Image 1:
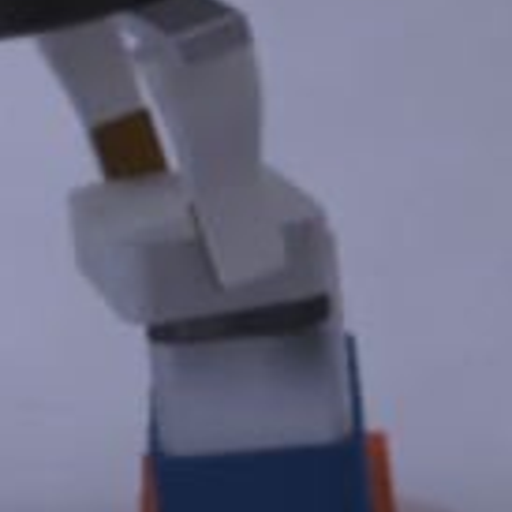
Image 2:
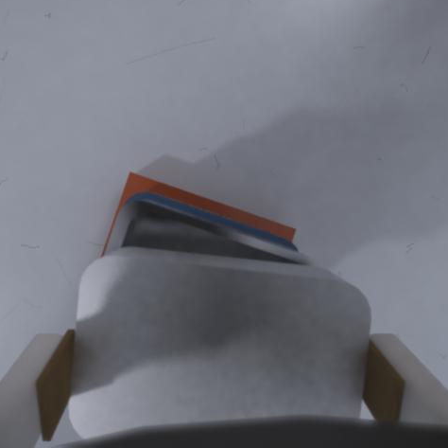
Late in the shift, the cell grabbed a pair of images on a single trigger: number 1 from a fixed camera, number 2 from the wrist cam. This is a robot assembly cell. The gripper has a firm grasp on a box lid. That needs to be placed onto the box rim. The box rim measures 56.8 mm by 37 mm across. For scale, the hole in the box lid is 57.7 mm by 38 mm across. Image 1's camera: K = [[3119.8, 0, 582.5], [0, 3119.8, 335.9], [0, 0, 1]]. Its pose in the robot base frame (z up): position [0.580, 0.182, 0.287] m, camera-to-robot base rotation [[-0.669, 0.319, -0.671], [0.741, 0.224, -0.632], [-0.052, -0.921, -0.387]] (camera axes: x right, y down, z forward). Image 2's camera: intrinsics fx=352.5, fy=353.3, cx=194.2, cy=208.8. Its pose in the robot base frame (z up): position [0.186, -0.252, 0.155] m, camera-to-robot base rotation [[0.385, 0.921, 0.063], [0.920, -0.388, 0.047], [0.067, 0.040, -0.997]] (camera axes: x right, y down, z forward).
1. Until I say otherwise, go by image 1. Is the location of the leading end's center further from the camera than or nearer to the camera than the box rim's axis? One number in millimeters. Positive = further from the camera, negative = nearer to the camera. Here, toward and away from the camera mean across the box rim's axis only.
-4
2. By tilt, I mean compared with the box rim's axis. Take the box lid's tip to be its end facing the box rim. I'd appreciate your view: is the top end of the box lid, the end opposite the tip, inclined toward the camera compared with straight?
No
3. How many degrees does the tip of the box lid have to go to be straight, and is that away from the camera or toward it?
7°, away from the camera
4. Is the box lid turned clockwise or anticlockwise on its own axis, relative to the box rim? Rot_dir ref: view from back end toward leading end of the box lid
anticlockwise
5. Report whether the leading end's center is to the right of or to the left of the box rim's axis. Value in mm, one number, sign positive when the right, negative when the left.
-8
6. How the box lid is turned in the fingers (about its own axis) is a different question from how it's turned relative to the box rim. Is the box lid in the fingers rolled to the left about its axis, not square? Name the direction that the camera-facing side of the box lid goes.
yes
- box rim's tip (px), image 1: (244, 282)
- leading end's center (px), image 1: (201, 276)
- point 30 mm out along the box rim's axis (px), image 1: (229, 137)
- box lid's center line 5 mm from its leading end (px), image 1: (198, 251)
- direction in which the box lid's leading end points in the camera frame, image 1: [0.09, 0.96, 0.27]
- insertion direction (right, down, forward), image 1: [0.05, 0.92, 0.39]
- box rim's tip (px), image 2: (206, 297)
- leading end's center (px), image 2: (215, 337)
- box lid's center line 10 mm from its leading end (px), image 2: (215, 354)
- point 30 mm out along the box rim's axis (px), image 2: (223, 347)
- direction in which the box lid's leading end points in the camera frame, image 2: [0.06, -0.02, 1.00]
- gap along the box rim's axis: 4 mm
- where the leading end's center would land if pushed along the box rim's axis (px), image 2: (213, 331)
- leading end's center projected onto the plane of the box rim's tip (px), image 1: (203, 295)
